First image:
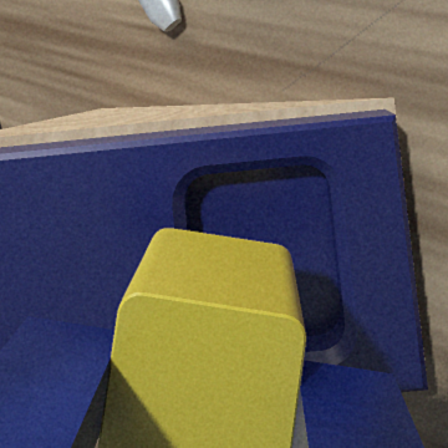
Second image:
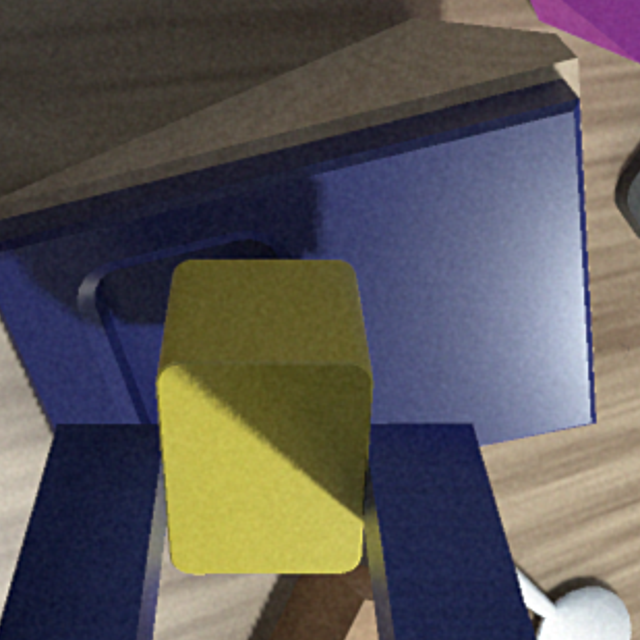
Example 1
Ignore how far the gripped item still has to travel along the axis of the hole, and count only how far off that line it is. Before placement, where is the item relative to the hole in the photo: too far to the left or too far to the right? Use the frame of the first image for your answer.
It's too far to the left.

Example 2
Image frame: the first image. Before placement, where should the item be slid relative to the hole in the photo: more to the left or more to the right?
It should be slid more to the right.

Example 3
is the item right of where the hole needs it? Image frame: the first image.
no

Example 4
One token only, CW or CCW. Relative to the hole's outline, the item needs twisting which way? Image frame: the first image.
CCW

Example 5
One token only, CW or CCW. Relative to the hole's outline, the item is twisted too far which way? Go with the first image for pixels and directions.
CW

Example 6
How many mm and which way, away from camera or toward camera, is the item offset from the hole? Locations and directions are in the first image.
6 mm away from the camera.
